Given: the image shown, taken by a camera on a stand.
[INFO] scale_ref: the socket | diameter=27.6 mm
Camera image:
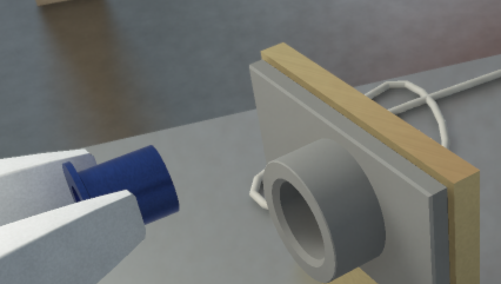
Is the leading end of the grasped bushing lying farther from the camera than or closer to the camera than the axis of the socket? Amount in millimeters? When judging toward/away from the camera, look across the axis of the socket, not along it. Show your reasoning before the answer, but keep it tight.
Leading end at (164, 178), socket at (297, 223)
Gap along the axis ≈ 30.5 mm
Pushed straight in, it lands at (248, 141)
Its miss has a component of 10.1 px farther from the camera
Scale that way ≈ 1.09 px/mm
Offset = 10.1 / 1.09 = 9.3 mm
=> 9.3 mm farther

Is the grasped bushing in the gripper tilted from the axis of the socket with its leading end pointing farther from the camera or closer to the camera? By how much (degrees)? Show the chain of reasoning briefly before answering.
Leading end at (164, 178)
10 mm back along its center line: (134, 190)
If it were straight, that would be at (135, 191)
The difference has a component of 0.6 px farther from the camera
At about 0.74 px/mm, that's 0.6 / 0.74 = 0.8 mm
Its rear end leans asin(0.8 / 10) = 5° that way, so its leading end points closer to the camera
=> 5° closer

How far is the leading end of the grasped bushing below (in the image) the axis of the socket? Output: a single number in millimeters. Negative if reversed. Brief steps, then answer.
Leading end at (164, 178), socket at (297, 223)
Gap along the axis ≈ 30.5 mm
Pushed straight in, it lands at (248, 141)
Its miss has a component of 94.6 px up in the image
Scale that way ≈ 3.11 px/mm
Offset = 94.6 / 3.11 = 30.4 mm
=> -30.4

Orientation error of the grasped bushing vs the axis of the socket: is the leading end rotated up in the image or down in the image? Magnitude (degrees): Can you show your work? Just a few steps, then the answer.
Leading end at (164, 178)
10 mm back along its center line: (134, 190)
If it were straight, that would be at (135, 191)
The difference has a component of 1.5 px up in the image
At about 3.28 px/mm, that's 1.5 / 3.28 = 0.5 mm
Its rear end leans asin(0.5 / 10) = 3° that way, so its leading end points down in the image
=> 3° down
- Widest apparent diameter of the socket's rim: 86 px
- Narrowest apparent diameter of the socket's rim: 31 px
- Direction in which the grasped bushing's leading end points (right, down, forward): [0.86, -0.38, 0.34]
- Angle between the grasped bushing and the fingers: 6°
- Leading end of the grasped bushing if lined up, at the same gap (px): (214, 264)
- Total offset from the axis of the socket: 31.8 mm
